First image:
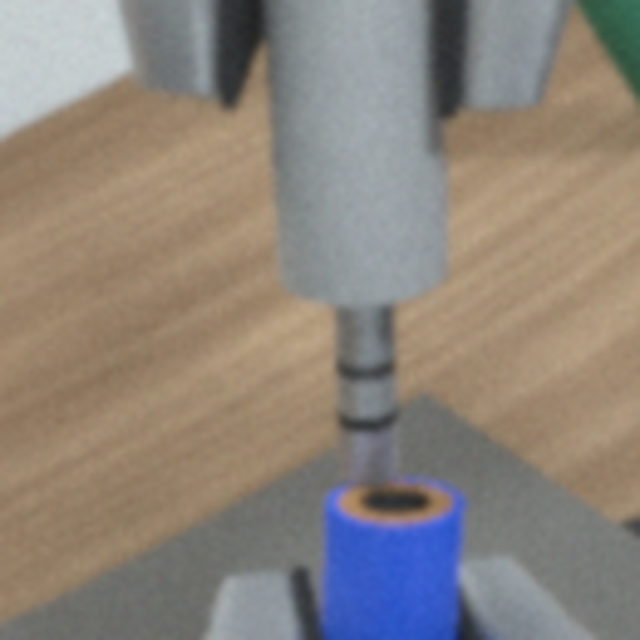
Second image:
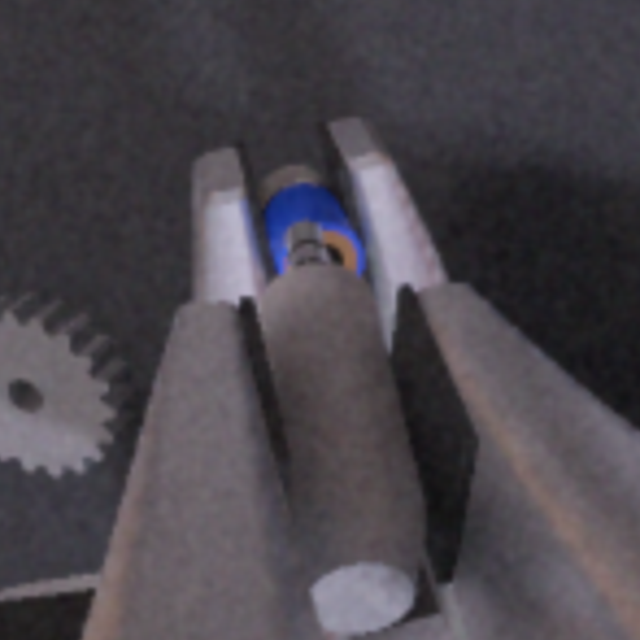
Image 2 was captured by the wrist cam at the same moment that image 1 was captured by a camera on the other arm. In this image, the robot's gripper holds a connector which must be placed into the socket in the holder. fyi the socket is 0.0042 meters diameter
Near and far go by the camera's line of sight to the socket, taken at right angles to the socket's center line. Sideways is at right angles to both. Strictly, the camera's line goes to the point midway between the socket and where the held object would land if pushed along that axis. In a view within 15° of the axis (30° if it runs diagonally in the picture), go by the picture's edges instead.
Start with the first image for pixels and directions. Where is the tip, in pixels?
(368, 477)
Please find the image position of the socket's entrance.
(395, 502)
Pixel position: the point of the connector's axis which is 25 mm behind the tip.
(355, 85)
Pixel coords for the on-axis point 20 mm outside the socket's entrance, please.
(405, 168)
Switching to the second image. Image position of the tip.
(304, 234)
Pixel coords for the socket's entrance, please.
(321, 263)
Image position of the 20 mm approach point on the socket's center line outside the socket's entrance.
(355, 339)
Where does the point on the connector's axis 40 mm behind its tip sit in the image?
(347, 508)
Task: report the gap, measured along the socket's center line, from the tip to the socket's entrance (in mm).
0 mm
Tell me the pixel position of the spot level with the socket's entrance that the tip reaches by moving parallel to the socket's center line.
(303, 233)
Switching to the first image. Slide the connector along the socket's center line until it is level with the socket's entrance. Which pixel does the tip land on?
(368, 482)
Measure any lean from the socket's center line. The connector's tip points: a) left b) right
b
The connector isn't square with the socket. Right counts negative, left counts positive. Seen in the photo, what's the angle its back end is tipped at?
2.5°
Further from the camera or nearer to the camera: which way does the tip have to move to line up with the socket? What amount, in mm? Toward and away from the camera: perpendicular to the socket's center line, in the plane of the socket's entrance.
nearer, 3 mm
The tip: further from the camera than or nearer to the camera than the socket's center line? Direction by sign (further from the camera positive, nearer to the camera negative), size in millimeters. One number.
3
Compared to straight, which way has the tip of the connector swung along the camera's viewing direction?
Away from the camera
